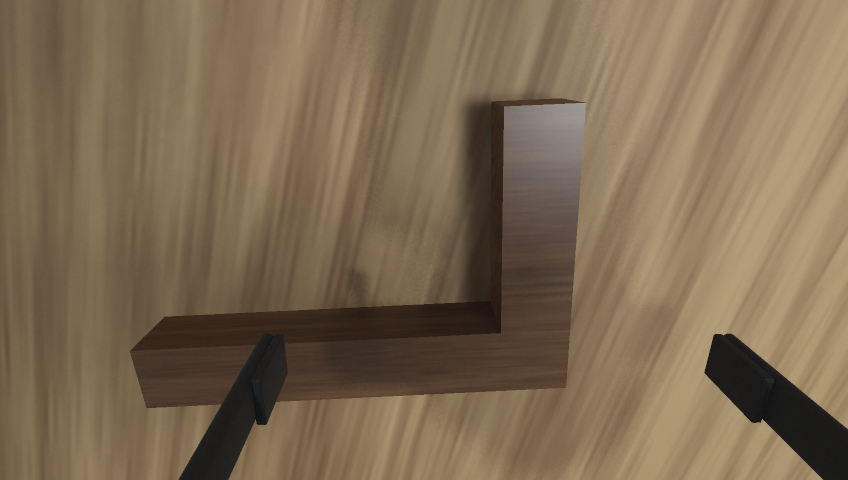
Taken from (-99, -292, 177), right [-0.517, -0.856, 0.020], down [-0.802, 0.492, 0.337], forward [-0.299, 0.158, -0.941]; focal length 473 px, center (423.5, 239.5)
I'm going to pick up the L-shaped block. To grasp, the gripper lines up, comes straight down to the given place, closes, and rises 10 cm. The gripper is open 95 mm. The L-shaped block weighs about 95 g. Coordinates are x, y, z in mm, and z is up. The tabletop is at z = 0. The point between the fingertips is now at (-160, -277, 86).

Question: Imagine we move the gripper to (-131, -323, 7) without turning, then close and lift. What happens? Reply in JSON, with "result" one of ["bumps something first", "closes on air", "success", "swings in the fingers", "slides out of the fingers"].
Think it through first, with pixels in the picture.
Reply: Open fingertips: (402, 103) and (673, 106)
Their height above the table: 7 mm
Way in: clear.
The fingers overlap it by 19 mm from their tips.
Width at the pads: 25 mm
Once gripped, the pads press on it head-on.
Weight: about 95 g
Center of mass: (411, 309), 87 mm horizontally from the middle of where it's gripped
The pads can hold that.
Answer: {"result": "success"}
